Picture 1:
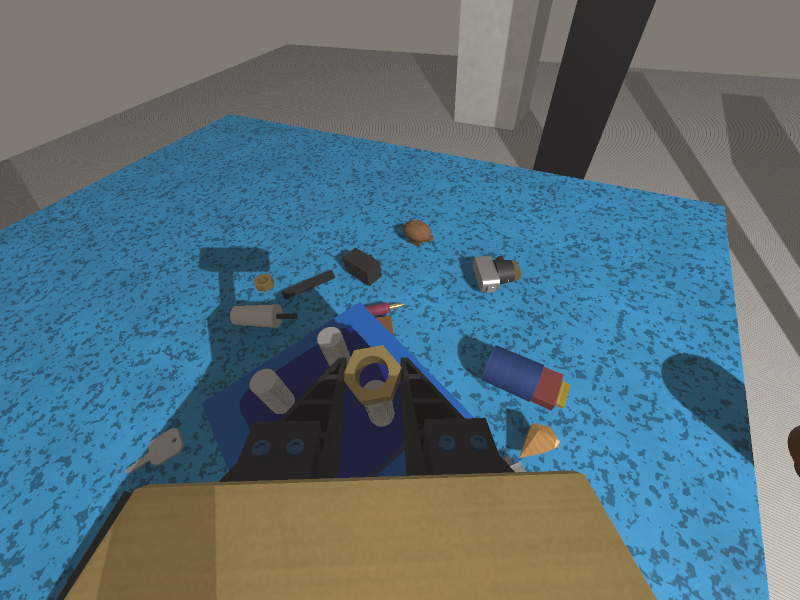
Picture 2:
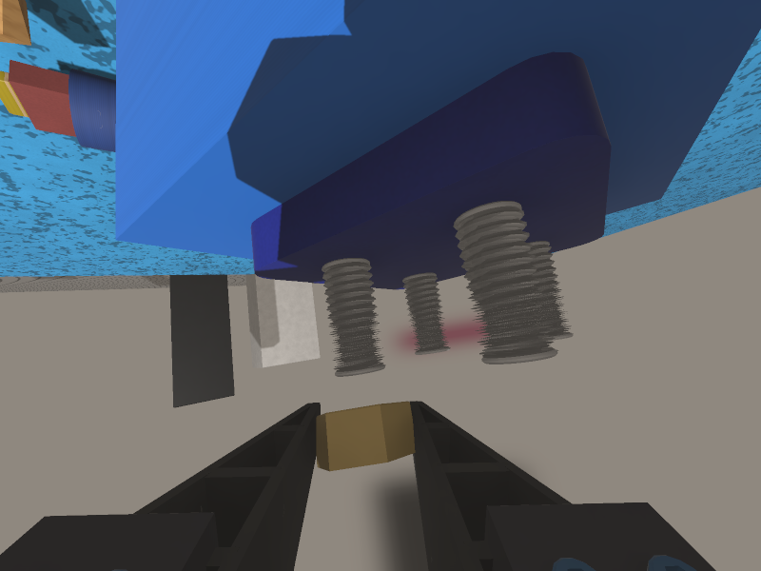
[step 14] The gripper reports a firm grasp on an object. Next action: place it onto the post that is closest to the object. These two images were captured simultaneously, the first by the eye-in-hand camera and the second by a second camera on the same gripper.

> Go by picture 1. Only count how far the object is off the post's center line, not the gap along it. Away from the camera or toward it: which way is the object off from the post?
away
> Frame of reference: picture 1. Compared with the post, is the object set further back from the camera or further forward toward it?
Further back
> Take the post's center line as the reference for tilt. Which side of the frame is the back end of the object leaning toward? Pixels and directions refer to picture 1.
Left
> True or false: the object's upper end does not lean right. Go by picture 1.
true
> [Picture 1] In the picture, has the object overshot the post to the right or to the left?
It has overshot to the right.
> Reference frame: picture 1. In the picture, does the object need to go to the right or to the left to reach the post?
It needs to go to the left.
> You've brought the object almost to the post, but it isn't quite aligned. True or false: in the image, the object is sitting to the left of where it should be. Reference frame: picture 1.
False
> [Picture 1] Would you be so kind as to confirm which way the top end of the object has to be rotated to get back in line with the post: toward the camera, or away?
Away
